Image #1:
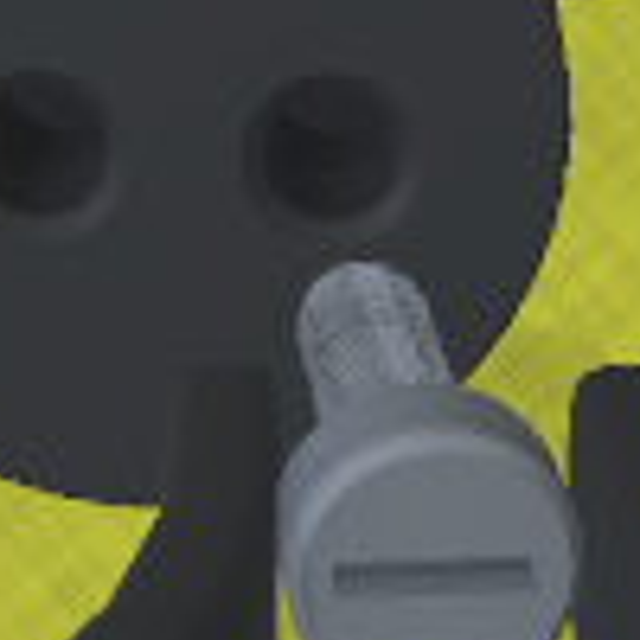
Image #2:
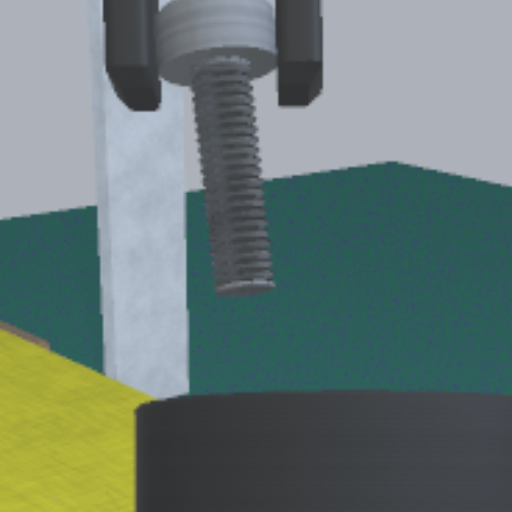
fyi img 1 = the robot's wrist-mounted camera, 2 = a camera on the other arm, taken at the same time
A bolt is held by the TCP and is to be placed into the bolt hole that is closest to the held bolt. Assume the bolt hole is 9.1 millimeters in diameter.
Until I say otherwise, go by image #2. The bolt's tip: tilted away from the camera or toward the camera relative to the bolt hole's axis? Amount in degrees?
Toward, 1°

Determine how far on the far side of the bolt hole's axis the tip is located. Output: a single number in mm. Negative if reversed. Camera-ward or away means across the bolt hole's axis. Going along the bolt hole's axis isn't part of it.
5.0

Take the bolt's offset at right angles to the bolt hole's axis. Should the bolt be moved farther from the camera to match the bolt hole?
No

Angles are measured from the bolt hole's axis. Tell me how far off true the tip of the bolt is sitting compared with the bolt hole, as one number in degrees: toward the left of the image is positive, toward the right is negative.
-7°

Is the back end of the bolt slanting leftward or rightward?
It slants leftward.
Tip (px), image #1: (362, 320)
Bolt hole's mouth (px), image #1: (331, 160)
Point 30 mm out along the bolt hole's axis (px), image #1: (321, 331)
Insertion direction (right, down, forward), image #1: [0.02, -0.34, 0.94]
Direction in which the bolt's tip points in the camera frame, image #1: [-0.09, -0.35, 0.93]
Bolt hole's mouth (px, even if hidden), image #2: (261, 410)
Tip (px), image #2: (245, 291)
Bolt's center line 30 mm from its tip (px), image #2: (217, 51)
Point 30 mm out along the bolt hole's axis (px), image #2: (261, 163)
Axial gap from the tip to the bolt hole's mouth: 15.4 mm
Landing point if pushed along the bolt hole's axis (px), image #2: (245, 413)
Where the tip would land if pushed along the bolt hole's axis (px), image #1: (364, 234)
